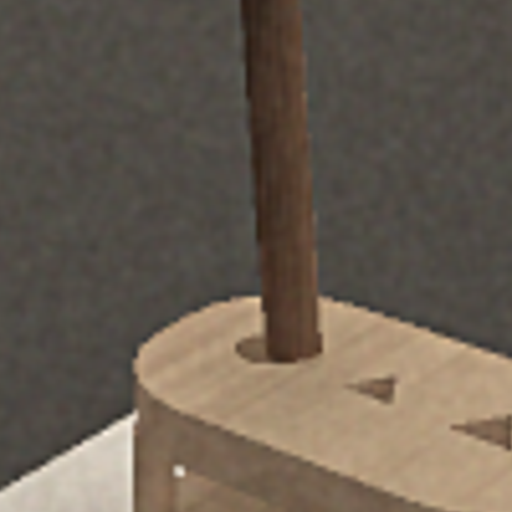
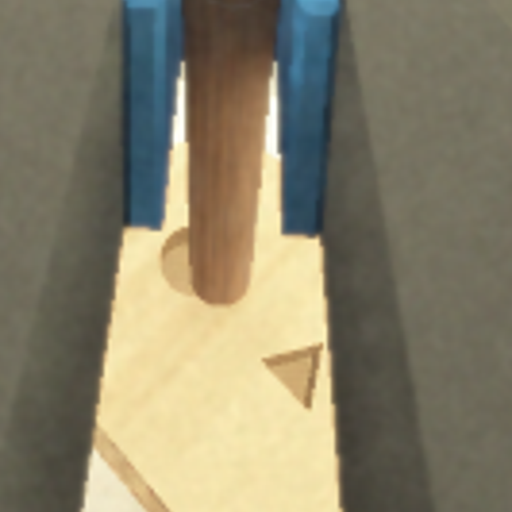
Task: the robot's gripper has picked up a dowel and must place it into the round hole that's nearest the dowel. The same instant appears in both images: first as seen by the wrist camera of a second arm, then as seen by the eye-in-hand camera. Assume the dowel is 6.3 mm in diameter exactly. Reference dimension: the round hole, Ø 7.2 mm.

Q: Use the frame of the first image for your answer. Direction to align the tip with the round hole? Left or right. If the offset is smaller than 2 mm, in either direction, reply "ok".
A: left
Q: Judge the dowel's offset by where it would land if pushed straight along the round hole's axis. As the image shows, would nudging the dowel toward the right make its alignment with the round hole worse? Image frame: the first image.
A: Yes
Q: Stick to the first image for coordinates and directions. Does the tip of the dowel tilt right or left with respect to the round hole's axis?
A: right
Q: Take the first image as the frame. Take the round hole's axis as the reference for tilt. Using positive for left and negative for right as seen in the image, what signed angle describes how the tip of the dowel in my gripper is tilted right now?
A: -5°
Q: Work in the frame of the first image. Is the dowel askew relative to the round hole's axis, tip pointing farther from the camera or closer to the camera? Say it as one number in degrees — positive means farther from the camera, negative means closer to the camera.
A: -3
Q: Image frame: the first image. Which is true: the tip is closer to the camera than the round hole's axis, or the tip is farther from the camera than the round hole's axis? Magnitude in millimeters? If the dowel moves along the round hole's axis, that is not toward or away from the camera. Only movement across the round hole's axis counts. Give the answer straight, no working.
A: closer, 1.1 mm
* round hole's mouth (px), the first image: (267, 349)
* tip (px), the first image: (293, 350)
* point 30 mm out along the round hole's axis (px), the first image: (271, 101)
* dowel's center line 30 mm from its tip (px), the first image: (276, 96)
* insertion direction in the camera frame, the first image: [0.05, 0.88, 0.46]
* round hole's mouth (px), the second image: (194, 260)
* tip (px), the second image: (220, 275)
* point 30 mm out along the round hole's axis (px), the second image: (217, 161)
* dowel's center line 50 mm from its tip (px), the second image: (229, 26)
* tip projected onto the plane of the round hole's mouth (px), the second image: (220, 276)
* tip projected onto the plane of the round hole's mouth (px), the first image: (293, 354)
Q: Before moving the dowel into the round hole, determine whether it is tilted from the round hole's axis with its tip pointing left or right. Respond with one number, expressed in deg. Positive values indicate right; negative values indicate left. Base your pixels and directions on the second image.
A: 4
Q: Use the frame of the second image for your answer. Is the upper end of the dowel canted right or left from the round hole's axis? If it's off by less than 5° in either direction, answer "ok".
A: ok
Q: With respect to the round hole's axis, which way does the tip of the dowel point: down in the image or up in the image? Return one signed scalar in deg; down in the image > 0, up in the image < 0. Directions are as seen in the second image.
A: 4
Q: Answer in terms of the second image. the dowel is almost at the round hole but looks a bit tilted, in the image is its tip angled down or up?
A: its tip is angled down.
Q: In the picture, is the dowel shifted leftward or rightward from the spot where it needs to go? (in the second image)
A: It's shifted rightward.
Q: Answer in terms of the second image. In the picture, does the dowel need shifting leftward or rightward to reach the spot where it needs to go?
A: It needs shifting leftward.
